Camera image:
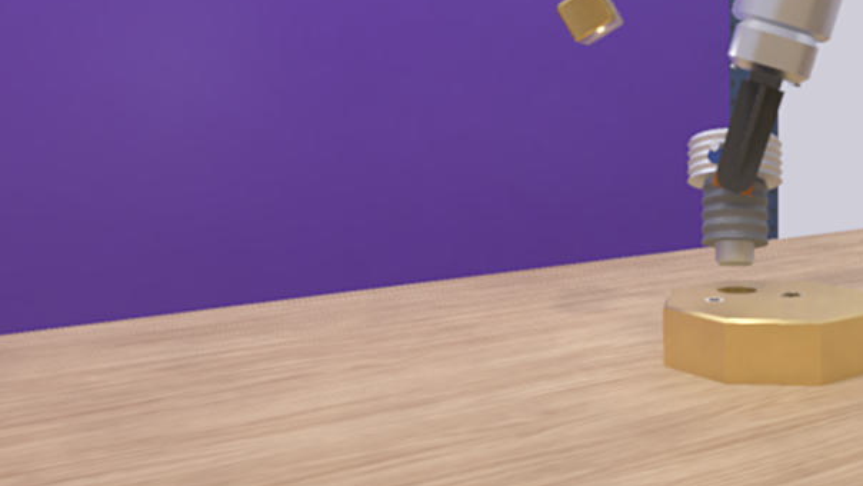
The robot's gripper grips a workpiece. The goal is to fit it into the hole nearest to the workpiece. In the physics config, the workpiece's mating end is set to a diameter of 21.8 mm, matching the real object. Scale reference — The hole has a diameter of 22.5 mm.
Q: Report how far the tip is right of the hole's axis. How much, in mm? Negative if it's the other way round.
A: -1.3
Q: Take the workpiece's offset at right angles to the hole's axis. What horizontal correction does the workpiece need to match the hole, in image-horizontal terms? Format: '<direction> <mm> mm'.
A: right 1.3 mm
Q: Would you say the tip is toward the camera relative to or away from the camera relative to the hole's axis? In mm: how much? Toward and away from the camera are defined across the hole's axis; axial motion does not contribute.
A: Unclear from this view: probably between 13.0 mm toward and 5.0 mm away. I'd look again from closer, or from another side.
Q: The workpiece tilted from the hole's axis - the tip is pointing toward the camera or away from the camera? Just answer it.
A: Toward
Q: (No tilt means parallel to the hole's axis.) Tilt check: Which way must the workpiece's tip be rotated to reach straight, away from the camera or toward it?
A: The tip must be rotated 19° away from the camera.
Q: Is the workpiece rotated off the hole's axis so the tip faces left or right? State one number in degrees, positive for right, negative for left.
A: 0
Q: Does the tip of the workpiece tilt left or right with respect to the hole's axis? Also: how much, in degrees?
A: 0 degrees
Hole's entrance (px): [737, 290]
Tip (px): [735, 264]
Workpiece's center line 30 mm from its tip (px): [734, 211]
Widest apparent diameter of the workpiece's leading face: 35 px
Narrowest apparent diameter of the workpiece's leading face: 6 px
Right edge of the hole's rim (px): [757, 290]
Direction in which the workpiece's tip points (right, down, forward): [-0.03, 0.96, -0.29]
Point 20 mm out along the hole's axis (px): [737, 254]
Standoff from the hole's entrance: 15.1 mm
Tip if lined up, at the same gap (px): [737, 263]
